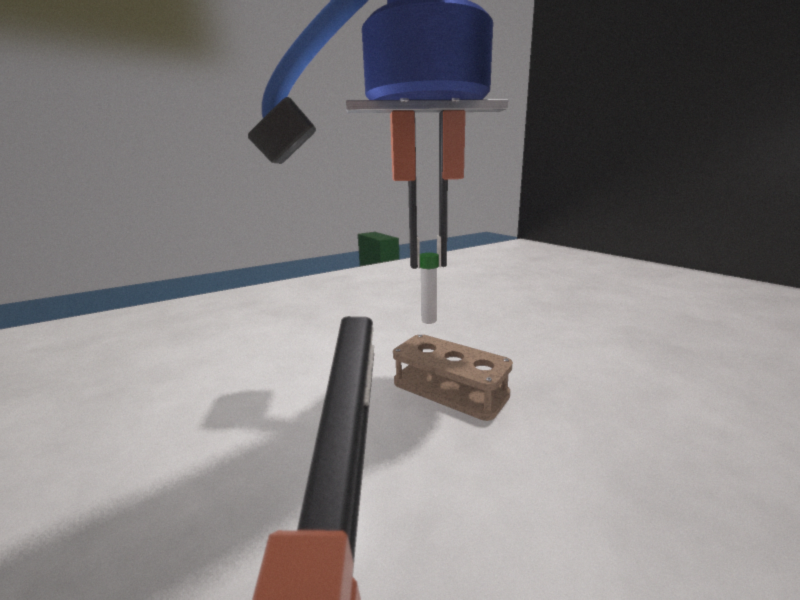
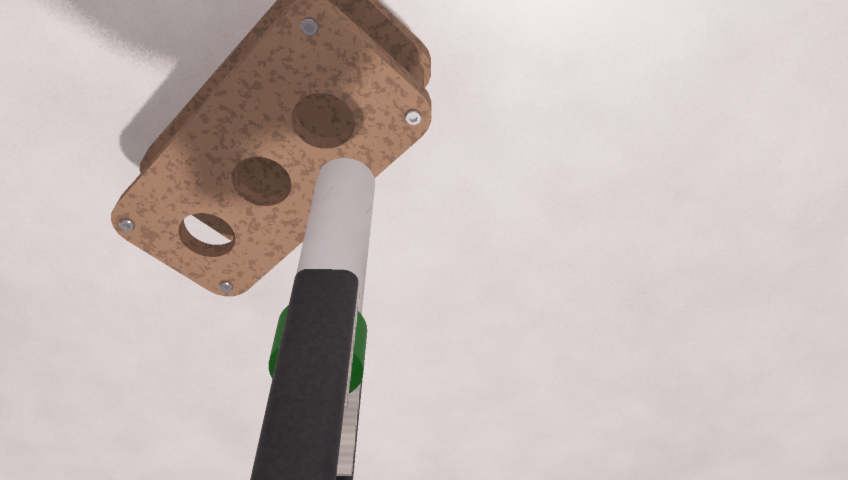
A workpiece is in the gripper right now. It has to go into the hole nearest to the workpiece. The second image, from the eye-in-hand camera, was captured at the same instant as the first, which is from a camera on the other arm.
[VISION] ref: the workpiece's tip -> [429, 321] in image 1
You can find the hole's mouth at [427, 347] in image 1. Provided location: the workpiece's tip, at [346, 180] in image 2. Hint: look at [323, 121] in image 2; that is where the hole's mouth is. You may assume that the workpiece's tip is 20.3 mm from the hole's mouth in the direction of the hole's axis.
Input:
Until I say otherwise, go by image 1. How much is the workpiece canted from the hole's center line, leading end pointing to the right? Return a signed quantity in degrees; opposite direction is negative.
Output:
0
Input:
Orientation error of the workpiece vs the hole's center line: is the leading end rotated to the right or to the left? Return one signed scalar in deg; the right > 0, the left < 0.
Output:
0
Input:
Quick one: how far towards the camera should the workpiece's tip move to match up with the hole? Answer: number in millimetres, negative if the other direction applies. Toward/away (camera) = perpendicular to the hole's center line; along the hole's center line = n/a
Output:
7.9
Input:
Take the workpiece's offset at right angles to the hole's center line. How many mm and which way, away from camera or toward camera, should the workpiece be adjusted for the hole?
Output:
7.9 mm toward the camera.
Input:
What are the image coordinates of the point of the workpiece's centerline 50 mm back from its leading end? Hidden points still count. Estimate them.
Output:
[428, 261]
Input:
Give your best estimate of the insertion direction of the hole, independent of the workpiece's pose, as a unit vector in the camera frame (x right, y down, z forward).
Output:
[0.02, 0.95, 0.33]
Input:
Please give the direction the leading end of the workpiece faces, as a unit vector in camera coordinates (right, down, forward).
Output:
[0.02, 0.95, 0.33]
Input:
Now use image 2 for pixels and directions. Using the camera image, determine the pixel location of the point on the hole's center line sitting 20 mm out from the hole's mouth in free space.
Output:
[312, 166]
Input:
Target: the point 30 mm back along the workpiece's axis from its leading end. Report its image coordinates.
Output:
[332, 267]
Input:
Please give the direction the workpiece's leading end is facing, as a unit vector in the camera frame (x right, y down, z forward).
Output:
[0.00, -0.63, 0.78]
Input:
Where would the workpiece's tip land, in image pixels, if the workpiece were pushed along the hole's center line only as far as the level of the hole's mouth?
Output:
[354, 133]
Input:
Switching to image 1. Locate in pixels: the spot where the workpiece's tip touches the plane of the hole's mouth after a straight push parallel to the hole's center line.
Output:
[429, 343]
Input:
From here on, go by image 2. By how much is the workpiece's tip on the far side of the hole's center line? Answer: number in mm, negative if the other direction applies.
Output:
1.5
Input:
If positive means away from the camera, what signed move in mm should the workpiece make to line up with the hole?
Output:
-1.5 mm
